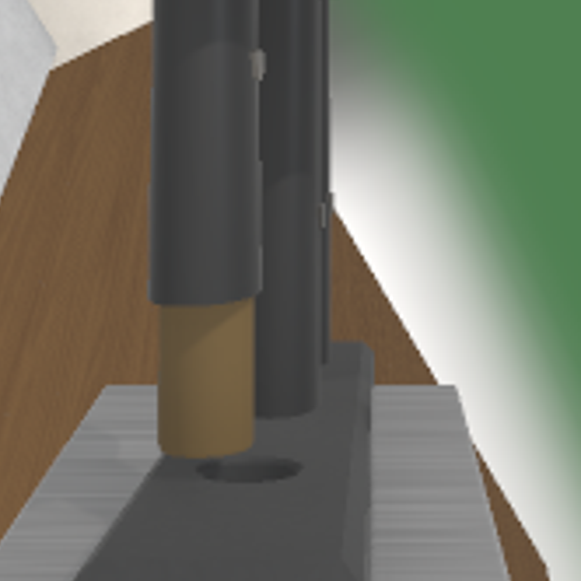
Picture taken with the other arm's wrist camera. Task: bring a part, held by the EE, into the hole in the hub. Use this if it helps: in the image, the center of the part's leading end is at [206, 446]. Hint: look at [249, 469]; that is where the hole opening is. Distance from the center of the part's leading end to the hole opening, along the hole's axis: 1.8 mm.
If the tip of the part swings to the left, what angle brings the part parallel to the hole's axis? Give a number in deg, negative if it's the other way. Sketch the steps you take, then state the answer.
Tip at [206, 446]
30 mm back along its center line: [205, 45]
If it were straight, that would be at [215, 45]
The difference has a component of 9.9 px to the left
At about 12.73 px/mm, that's 9.9 / 12.73 = 0.8 mm
Its back end leans asin(0.8 / 30) = 2° that way, so its tip points to the right
So: 2
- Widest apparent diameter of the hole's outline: 100 px
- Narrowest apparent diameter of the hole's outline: 24 px
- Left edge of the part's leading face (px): [158, 448]
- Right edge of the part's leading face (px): [254, 444]
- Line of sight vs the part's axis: 77°
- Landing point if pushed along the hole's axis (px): [205, 472]
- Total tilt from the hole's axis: 2°
